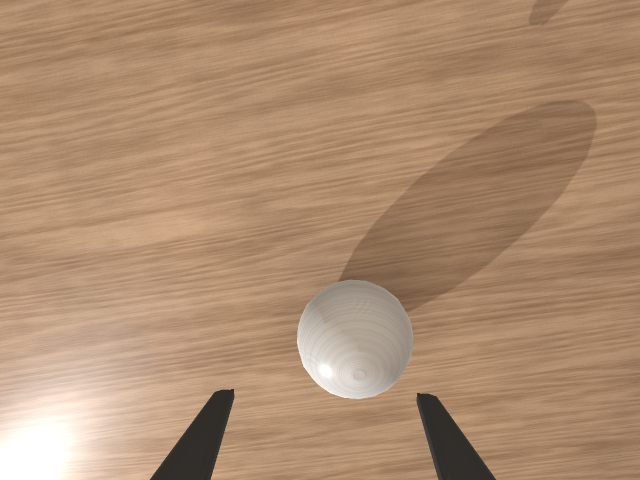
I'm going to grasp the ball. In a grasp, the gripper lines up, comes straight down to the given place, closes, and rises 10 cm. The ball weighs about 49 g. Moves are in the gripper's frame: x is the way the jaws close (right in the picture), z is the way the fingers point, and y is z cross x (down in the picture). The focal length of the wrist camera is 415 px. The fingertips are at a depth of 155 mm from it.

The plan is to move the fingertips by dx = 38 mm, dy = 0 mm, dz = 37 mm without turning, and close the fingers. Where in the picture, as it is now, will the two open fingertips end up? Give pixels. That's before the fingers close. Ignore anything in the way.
[333, 338] and [482, 341]

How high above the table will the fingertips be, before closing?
33 mm

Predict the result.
A finger hits the ball on the way in.
